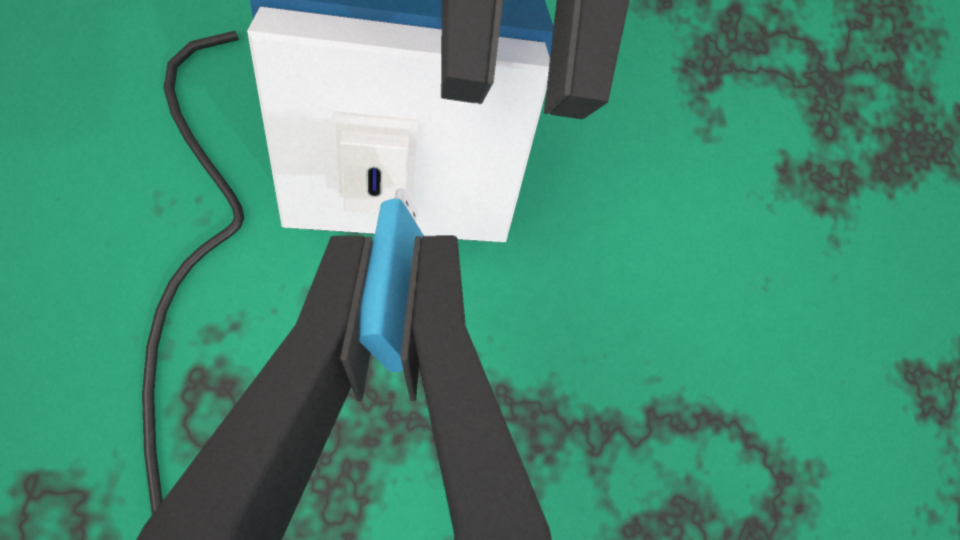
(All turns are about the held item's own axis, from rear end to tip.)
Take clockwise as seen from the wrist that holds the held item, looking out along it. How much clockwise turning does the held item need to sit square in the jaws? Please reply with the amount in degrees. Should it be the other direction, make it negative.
20
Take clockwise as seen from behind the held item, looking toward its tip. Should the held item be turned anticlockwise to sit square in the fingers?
no
